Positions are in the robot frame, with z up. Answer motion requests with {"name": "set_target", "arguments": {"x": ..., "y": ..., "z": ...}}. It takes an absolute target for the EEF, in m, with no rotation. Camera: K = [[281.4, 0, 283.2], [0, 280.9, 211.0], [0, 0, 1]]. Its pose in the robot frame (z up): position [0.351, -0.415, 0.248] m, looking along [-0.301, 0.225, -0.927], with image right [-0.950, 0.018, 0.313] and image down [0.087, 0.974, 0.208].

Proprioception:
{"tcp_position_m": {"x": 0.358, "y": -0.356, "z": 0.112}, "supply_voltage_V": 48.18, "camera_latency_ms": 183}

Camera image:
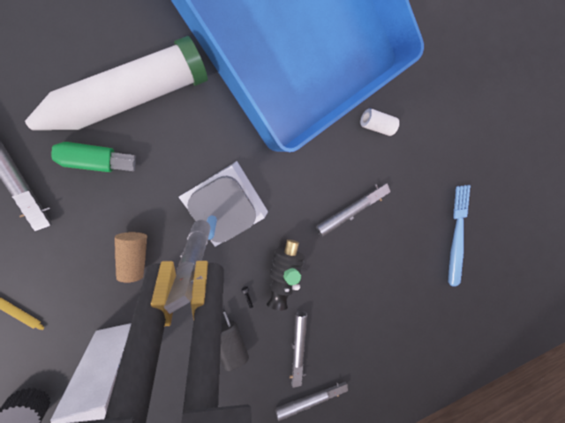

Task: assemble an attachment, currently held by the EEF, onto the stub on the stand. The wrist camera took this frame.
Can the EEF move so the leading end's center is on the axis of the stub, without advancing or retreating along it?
{"name": "set_target", "arguments": {"x": 0.354, "y": -0.349, "z": 0.112}}
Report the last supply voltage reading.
48.18 V
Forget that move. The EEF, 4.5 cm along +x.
{"name": "set_target", "arguments": {"x": 0.403, "y": -0.356, "z": 0.112}}
